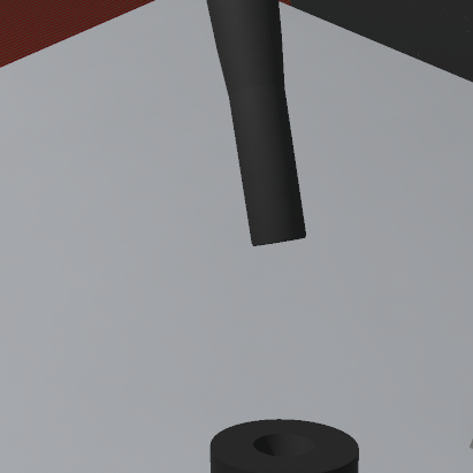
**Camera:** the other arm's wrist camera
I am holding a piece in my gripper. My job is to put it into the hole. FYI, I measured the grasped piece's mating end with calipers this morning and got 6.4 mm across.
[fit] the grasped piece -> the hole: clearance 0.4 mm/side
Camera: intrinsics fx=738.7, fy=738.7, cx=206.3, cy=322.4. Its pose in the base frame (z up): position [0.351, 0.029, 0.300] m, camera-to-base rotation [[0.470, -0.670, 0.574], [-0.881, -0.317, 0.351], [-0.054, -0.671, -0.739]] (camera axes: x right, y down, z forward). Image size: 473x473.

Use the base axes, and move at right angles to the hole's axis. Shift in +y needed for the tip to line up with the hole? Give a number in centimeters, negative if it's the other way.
-0.15
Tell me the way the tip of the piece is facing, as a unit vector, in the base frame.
[-0.52, -0.41, -0.75]
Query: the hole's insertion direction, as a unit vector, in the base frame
[-0.52, -0.25, -0.82]
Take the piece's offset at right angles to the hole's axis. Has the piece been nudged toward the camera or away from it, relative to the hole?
Away from it
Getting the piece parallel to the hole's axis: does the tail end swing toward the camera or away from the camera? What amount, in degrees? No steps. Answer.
5.2° toward
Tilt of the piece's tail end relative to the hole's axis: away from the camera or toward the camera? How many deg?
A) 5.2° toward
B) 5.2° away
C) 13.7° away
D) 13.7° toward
B
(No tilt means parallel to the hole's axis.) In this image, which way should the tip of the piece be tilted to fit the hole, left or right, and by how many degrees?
Left, 9.0 degrees
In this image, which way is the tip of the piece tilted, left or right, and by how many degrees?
Right, 9.0 degrees
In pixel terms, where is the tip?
[279, 242]
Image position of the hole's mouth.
[283, 444]
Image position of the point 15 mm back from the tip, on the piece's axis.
[259, 110]
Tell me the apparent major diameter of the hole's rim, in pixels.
61
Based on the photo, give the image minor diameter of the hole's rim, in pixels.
23
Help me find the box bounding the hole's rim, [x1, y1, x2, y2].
[253, 433, 314, 456]
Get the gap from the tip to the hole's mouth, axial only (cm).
2.38
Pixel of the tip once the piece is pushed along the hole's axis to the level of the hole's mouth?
[278, 436]
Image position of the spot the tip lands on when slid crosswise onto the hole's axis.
[285, 244]
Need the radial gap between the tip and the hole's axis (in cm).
0.28
